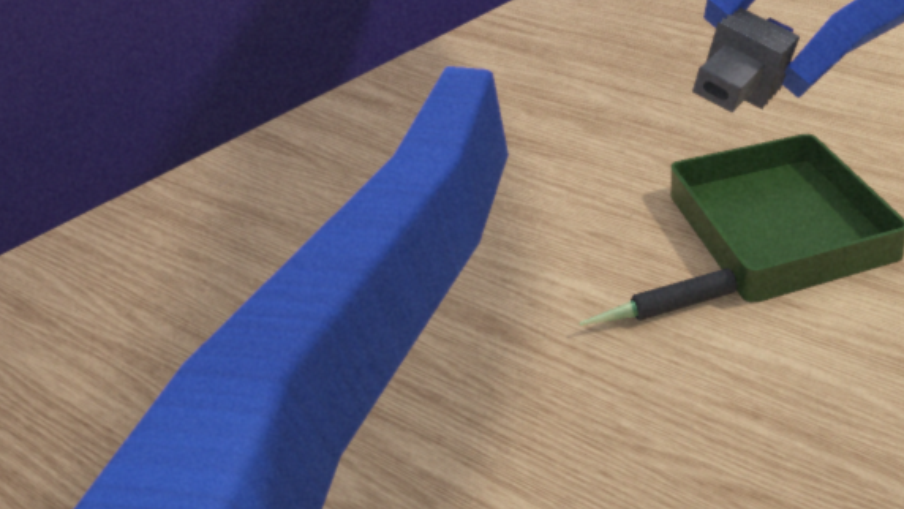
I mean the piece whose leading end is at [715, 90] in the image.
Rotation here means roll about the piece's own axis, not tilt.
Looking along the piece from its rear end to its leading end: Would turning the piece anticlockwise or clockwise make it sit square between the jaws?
Anticlockwise
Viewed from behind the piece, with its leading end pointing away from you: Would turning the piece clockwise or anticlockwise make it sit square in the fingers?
Anticlockwise
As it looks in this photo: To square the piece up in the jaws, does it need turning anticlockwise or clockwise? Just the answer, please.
Clockwise
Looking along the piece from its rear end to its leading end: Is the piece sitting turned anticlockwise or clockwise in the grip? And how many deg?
16.3° clockwise
